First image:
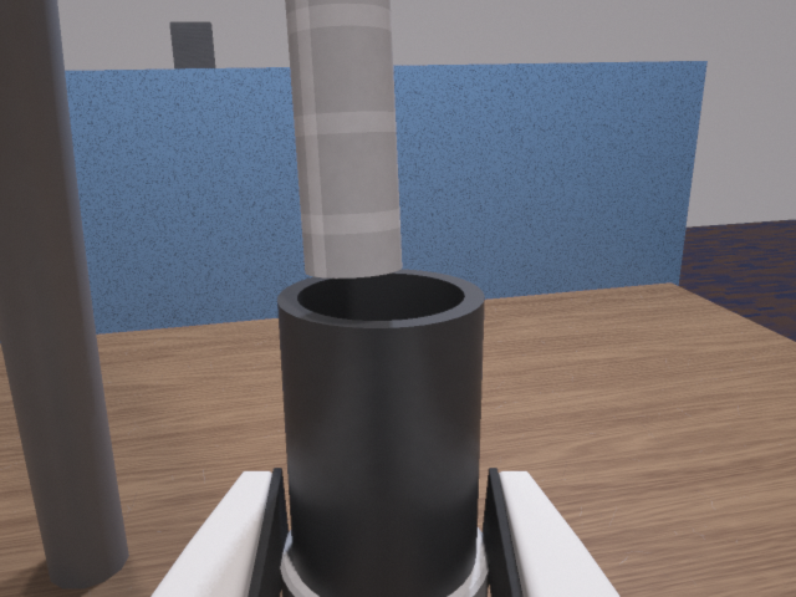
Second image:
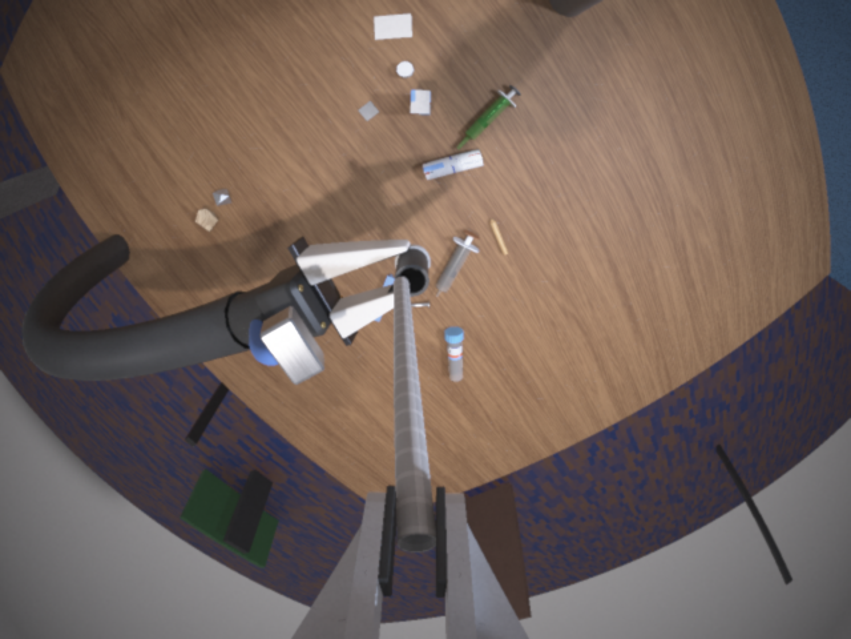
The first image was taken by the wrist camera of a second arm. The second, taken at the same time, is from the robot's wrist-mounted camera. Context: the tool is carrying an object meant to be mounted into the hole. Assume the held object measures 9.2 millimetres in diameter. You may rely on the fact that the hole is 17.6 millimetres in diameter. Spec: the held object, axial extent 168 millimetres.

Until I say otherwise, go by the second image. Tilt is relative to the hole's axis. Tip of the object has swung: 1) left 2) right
1
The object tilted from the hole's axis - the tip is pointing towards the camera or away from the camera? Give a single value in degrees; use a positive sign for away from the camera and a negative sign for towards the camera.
4
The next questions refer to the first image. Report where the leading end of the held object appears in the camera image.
(353, 269)
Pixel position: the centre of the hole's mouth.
(381, 294)
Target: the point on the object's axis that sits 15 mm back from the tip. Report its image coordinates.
(344, 105)
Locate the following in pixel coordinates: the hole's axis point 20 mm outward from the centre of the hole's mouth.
(378, 95)
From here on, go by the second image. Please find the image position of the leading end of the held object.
(401, 283)
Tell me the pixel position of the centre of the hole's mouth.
(411, 280)
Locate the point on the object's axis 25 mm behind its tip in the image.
(401, 299)
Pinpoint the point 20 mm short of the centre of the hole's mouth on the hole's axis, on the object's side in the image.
(411, 294)
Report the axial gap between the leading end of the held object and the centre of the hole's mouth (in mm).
4.2
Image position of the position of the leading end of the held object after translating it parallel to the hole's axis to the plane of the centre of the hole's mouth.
(401, 280)
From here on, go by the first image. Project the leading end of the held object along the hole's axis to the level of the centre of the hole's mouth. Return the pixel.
(354, 311)
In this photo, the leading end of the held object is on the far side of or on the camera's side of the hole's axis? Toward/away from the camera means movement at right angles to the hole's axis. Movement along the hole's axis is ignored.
camera's side
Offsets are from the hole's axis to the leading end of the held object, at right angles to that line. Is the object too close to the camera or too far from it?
Too close
